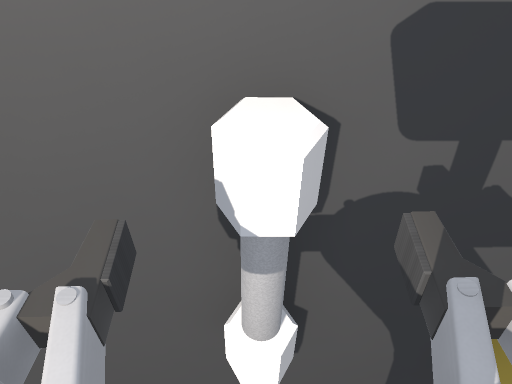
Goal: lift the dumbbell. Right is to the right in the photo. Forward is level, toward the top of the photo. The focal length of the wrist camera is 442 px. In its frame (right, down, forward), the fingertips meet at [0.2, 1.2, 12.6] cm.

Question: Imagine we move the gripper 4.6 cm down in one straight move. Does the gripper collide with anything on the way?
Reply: No.

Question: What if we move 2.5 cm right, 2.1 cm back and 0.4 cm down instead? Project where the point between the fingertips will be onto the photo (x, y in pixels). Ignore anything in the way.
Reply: [340, 266]

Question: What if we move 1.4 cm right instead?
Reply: [313, 232]

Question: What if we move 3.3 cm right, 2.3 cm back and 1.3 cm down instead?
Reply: [359, 247]

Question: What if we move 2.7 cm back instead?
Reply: [263, 287]

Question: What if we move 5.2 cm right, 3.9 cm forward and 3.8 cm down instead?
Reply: [443, 41]

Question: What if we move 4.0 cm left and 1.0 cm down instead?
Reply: [131, 209]

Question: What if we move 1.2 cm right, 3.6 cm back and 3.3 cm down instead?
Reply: [292, 231]
